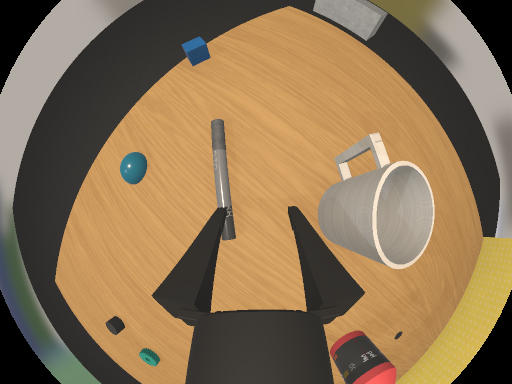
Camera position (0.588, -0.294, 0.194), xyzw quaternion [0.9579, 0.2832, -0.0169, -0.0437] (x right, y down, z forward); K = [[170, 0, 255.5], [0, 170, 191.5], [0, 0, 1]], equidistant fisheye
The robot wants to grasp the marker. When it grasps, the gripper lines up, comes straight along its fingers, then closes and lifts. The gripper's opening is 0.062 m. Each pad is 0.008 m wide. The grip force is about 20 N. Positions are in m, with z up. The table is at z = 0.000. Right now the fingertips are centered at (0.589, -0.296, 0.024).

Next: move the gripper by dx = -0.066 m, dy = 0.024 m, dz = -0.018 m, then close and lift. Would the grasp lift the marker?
Yes

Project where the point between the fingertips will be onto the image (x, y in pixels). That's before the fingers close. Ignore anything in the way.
(220, 161)
